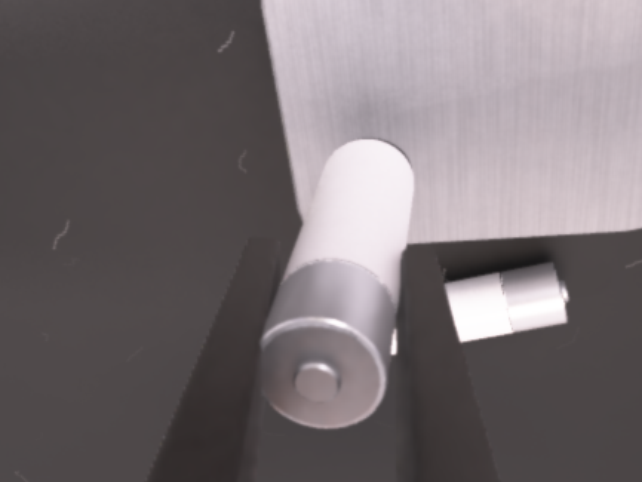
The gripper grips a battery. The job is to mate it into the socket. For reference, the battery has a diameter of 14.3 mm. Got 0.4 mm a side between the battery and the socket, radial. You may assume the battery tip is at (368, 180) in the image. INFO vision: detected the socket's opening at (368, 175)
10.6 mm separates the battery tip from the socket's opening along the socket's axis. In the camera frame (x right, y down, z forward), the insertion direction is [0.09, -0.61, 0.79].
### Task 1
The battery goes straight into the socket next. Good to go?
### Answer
No. Tilt the battery's rear end 5 degrees to the right and 10 degrees further from the camera, pivoting on its leading end. Move the battery 6 mm further from the camera. Then slide it straight in.
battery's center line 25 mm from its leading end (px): (348, 259)
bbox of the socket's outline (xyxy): [324, 137, 412, 210]
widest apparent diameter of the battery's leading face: 91 px
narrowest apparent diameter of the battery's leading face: 82 px
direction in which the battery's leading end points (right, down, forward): [0.19, -0.45, 0.87]
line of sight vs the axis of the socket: 34 degrees
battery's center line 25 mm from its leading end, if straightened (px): (365, 287)
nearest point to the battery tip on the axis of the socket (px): (367, 212)
